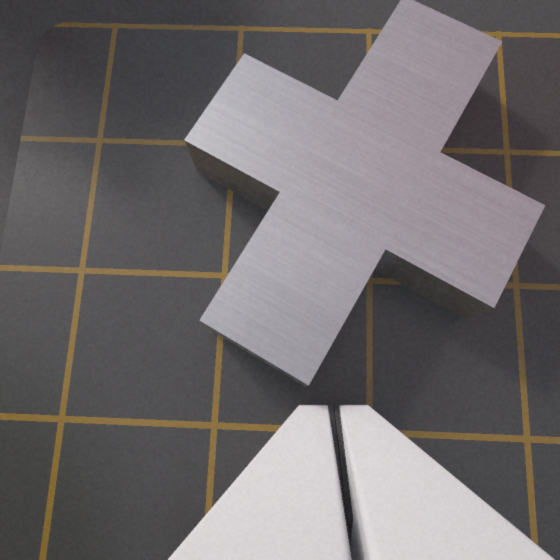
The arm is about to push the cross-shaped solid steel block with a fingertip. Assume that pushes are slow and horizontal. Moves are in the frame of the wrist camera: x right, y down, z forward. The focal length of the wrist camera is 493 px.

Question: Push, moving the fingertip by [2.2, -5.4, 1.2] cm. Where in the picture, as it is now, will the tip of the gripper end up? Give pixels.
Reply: [414, 196]

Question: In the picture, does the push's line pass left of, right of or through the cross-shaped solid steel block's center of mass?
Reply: Right of it

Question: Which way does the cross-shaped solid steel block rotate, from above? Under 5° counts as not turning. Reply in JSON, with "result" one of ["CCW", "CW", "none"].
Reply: {"result": "CCW"}
